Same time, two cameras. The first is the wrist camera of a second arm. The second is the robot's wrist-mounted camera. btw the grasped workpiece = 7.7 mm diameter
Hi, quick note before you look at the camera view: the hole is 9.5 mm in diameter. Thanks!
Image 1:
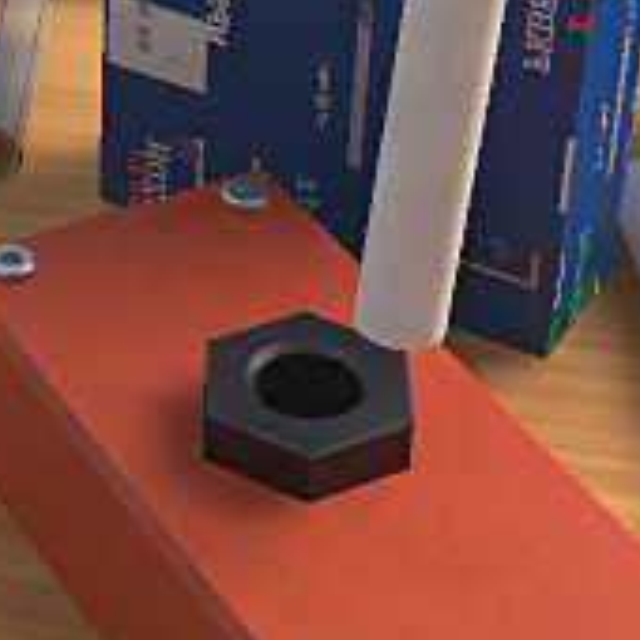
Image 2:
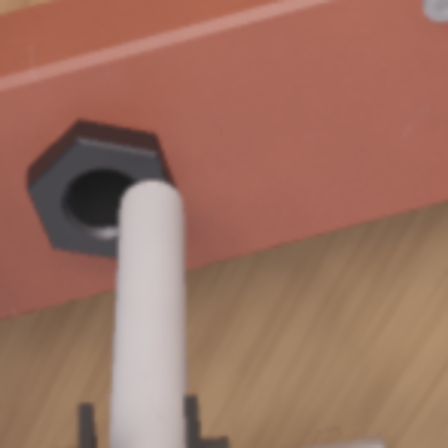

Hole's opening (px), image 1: (308, 378)
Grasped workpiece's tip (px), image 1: (399, 323)
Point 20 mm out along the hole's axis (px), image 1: (321, 190)
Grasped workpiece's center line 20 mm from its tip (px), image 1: (434, 119)
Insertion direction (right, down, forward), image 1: [0.00, 0.86, 0.51]
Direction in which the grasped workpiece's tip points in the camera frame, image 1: [-0.07, 0.88, 0.47]
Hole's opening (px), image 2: (103, 203)
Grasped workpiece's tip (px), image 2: (152, 208)
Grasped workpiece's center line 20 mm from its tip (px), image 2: (151, 294)
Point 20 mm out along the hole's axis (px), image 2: (103, 294)
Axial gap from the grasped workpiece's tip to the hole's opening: 10.0 mm
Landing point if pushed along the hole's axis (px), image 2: (150, 166)
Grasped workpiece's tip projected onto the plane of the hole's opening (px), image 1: (390, 416)
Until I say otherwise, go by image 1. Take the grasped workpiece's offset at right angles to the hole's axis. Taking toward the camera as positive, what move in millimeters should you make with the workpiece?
-4.1 mm
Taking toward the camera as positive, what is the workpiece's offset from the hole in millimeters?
4.1 mm
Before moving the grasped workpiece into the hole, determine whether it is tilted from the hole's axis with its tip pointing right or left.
Left
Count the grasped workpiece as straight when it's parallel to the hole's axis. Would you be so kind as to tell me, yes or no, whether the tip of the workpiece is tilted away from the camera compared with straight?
No
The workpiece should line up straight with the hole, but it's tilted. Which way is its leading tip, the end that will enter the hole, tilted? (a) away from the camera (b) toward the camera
b
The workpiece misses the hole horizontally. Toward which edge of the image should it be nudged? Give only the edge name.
left
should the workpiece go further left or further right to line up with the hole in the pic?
further left
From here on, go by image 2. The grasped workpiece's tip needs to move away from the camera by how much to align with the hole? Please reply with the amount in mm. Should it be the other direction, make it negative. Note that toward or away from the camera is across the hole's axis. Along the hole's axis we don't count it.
5.7
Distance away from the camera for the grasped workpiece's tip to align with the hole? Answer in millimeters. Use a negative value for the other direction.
5.7
